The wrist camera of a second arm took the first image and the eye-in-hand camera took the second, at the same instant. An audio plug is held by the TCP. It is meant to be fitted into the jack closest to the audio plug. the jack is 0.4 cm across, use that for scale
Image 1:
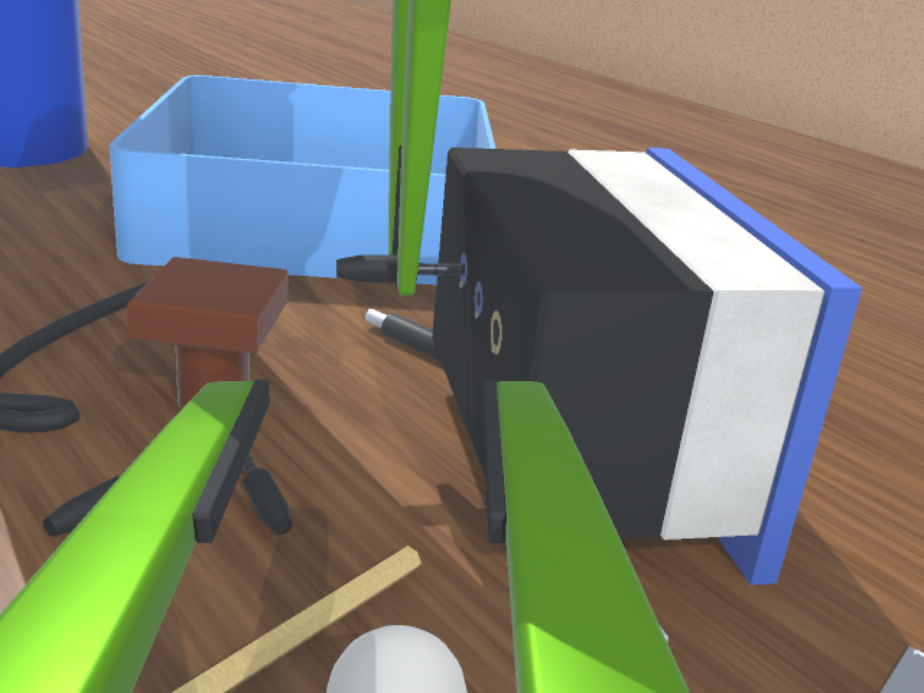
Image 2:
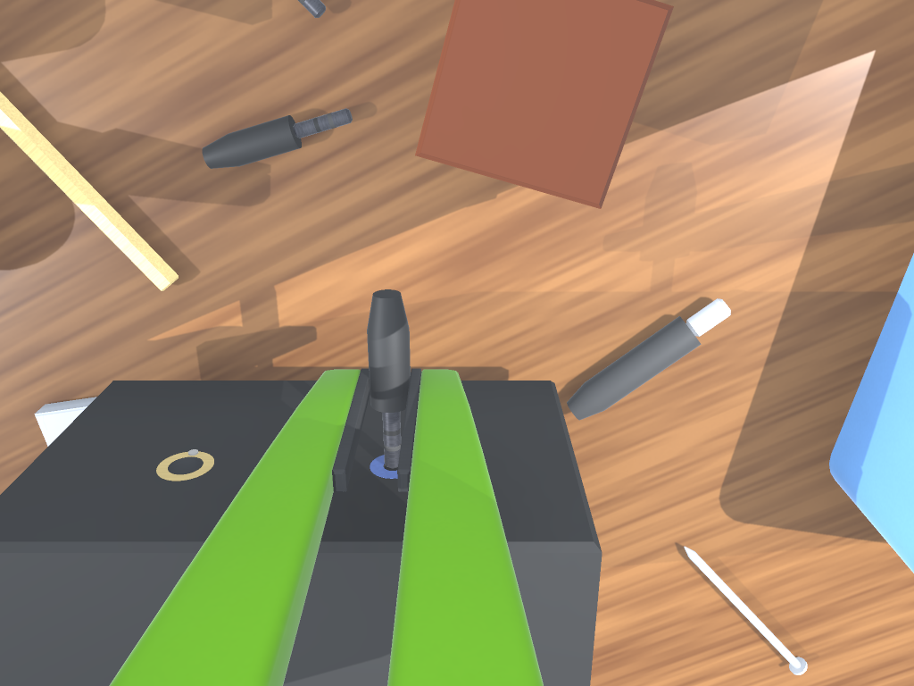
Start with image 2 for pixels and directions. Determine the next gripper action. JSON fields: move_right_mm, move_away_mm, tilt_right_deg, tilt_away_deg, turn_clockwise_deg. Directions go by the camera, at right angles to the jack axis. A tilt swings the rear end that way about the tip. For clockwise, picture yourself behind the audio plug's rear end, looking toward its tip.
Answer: {"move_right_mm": 0.0, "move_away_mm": 0.0, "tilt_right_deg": 0, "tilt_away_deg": 0, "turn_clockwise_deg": 0}
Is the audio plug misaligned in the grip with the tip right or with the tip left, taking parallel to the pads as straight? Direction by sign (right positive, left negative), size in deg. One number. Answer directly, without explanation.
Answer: 0.0
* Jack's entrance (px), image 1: (463, 269)
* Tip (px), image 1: (463, 269)
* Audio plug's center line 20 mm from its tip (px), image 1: (394, 268)
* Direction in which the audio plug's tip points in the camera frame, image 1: [0.98, -0.01, 0.21]
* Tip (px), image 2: (393, 465)
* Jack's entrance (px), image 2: (393, 465)
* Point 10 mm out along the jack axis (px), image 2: (391, 422)
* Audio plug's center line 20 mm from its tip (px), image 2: (389, 375)
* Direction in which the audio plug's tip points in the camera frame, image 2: [0.00, 0.92, 0.38]
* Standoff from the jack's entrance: 0.2 mm
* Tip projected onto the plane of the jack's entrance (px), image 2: (393, 465)
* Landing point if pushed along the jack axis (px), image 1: (463, 269)
